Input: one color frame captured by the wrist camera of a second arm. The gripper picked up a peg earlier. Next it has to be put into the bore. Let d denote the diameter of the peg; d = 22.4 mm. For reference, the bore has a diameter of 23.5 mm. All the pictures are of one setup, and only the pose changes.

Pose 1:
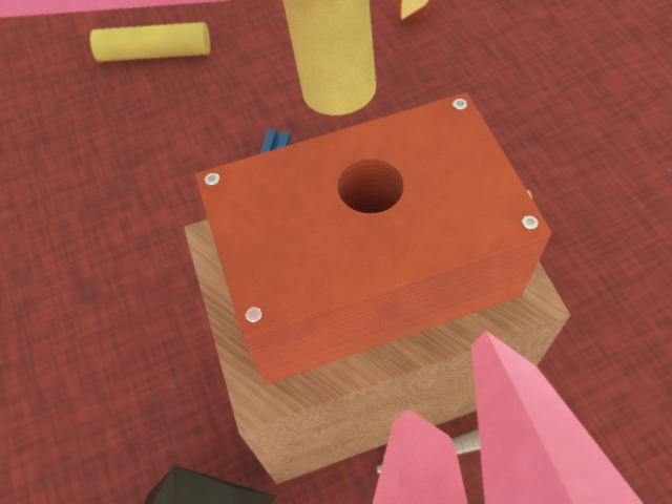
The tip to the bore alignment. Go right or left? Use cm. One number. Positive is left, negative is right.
-0.9
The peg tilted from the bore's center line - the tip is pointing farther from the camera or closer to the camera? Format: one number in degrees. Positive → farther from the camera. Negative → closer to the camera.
-4
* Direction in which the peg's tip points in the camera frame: [0.11, 0.55, 0.83]
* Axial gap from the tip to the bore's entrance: 4.1 cm

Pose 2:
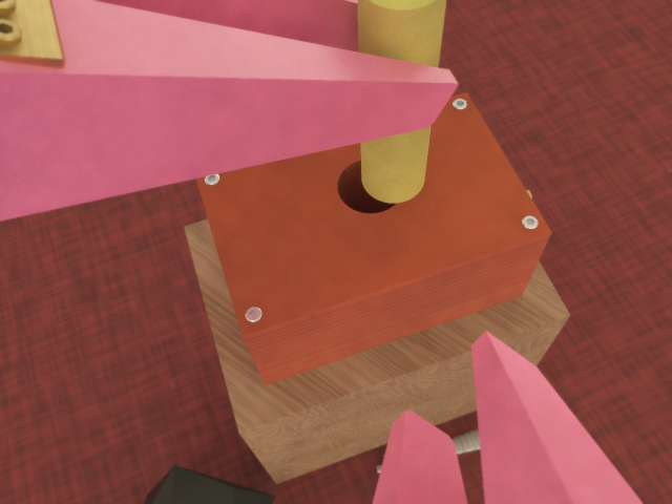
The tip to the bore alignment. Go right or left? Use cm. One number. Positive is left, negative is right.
+0.8
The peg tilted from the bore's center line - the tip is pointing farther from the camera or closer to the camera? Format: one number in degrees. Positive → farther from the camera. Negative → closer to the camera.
0
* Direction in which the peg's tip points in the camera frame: [0.04, 0.49, 0.87]
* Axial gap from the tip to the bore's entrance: 0.0 cm

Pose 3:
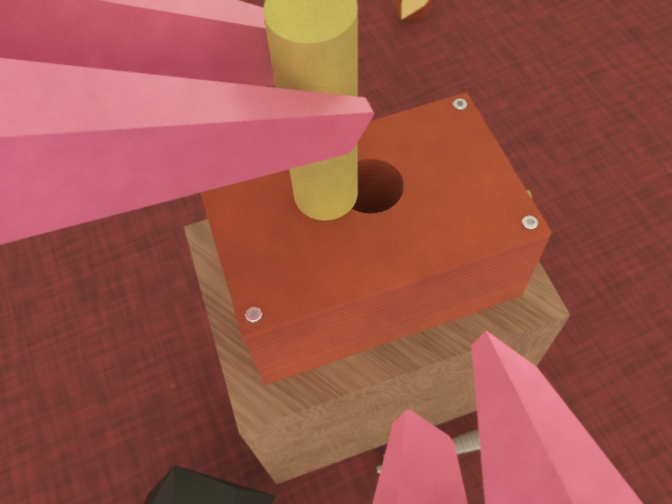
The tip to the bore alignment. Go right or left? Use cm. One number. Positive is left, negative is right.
-1.6
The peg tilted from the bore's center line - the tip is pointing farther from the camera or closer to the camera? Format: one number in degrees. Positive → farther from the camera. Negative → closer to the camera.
+3
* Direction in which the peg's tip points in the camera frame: [0.02, 0.46, 0.89]
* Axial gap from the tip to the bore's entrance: 0.1 cm

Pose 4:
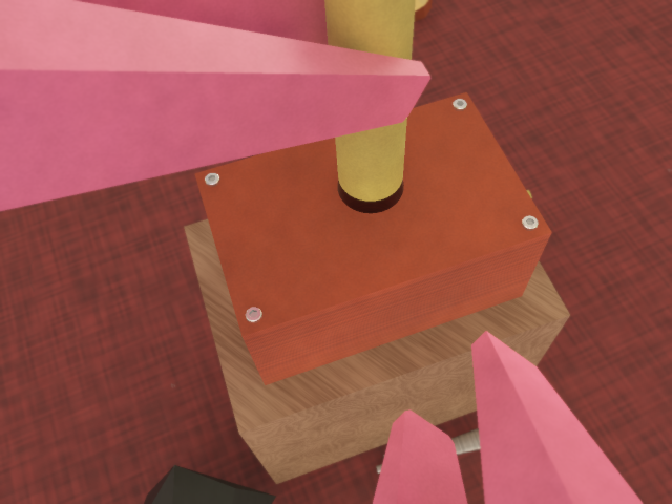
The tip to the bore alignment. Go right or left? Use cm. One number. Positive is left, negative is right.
0.0
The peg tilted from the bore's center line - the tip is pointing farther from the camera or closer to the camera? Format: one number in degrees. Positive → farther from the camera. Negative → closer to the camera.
0
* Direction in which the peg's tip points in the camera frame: [0.04, 0.49, 0.87]
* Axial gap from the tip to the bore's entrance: 0.7 cm

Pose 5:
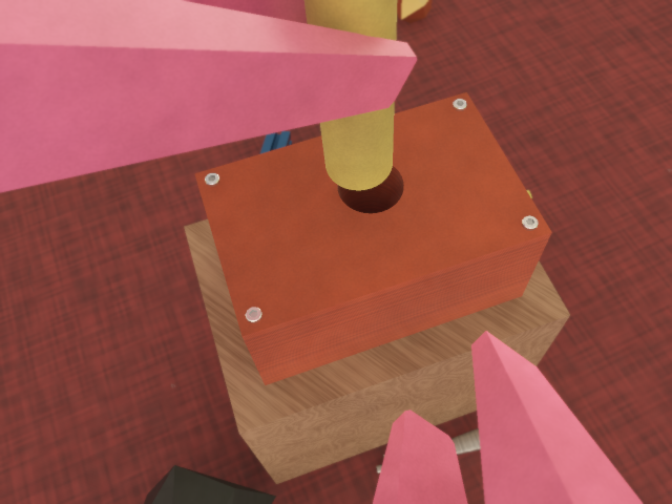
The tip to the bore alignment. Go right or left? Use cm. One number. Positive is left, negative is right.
-0.4
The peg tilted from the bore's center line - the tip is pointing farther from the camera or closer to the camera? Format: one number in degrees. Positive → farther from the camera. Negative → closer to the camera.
+2
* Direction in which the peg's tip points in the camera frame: [0.06, 0.47, 0.88]
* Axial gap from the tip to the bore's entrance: 1.5 cm

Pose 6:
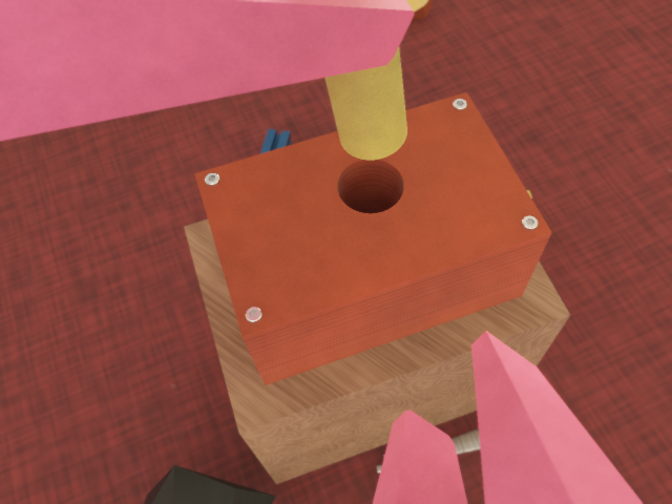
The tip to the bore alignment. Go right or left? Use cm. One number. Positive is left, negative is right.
+0.1
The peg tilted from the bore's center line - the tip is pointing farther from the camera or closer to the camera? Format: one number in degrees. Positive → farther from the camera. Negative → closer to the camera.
0
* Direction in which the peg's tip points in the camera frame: [0.15, 0.49, 0.86]
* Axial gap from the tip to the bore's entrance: 2.2 cm
